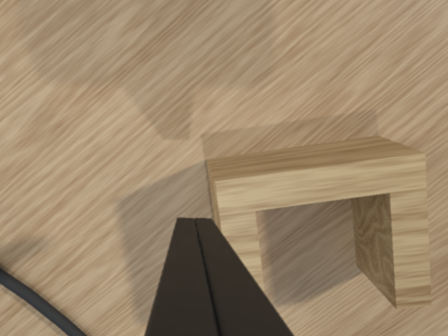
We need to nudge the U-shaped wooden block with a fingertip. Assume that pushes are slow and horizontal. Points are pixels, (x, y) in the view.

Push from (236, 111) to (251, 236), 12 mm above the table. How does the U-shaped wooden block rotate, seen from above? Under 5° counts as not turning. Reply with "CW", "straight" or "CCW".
CCW
